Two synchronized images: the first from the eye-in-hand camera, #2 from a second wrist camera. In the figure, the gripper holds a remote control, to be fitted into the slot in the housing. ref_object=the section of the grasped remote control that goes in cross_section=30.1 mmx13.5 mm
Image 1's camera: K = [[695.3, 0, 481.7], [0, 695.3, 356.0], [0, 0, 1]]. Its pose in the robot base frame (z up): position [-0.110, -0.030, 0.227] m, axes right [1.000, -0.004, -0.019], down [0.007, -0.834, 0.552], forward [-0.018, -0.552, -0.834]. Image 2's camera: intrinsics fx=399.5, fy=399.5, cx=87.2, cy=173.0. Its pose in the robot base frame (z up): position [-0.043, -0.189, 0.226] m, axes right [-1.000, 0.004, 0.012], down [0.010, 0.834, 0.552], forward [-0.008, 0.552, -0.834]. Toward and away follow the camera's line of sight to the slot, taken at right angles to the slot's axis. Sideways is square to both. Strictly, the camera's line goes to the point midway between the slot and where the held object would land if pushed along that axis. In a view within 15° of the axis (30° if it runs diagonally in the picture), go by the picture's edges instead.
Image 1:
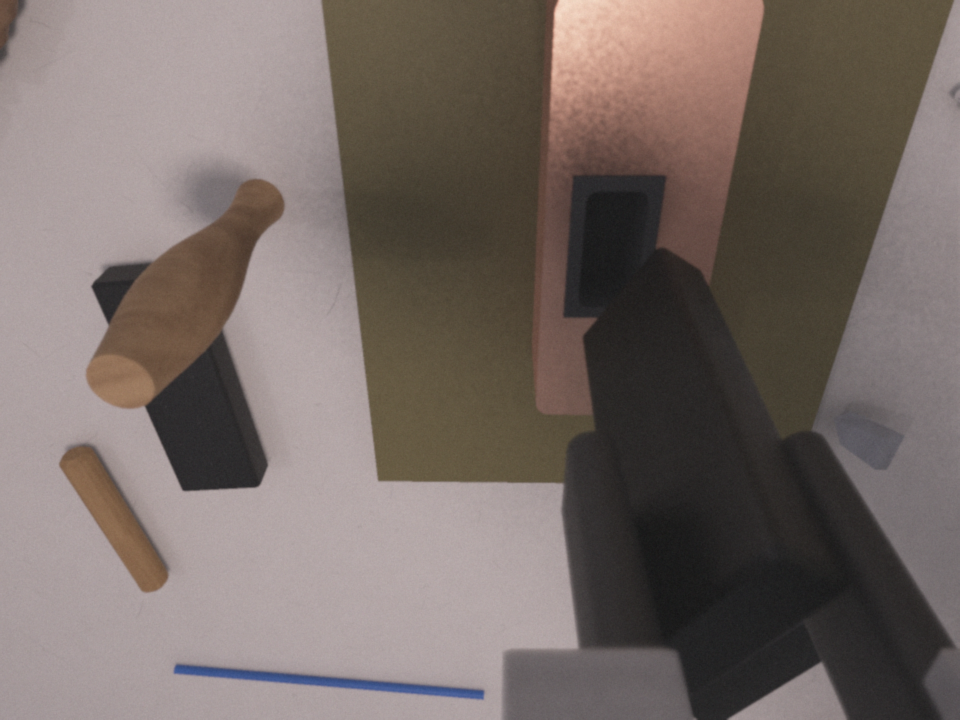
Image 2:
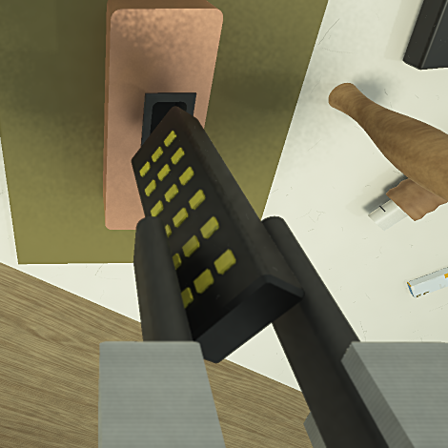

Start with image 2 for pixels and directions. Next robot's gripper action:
Turn the remote control 32 deg counterclockwise, as seen from its back end. Move the remote control 2.2 mm right and 7.4 mm to the far side. Then guide it straight in.

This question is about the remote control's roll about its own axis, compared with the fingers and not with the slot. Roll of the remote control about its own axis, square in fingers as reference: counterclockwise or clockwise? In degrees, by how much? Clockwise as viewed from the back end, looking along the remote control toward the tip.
32 deg clockwise

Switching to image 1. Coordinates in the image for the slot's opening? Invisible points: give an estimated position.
(612, 252)

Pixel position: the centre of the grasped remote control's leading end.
(639, 305)

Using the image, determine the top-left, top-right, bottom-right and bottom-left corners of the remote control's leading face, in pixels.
(659, 248), (698, 272), (622, 357), (585, 336)

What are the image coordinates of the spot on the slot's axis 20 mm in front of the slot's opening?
(624, 290)

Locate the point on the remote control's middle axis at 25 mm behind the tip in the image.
(657, 365)

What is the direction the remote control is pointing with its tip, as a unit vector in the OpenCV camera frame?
[0.05, -0.55, 0.83]

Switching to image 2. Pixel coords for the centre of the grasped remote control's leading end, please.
(163, 140)

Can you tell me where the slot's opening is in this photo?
(166, 134)

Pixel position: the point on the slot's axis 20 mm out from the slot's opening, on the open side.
(175, 157)

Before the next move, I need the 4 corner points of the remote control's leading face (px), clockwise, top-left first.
(173, 107), (195, 120), (153, 171), (132, 159)

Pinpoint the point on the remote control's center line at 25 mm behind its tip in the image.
(177, 174)

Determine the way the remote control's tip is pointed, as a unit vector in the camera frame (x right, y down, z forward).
[-0.04, -0.55, 0.83]

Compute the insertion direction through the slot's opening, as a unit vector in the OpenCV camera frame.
[-0.01, -0.55, 0.83]

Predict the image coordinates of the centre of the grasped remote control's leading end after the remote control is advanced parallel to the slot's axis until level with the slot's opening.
(156, 122)

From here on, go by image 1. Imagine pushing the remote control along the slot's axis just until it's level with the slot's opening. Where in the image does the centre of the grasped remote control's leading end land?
(628, 274)
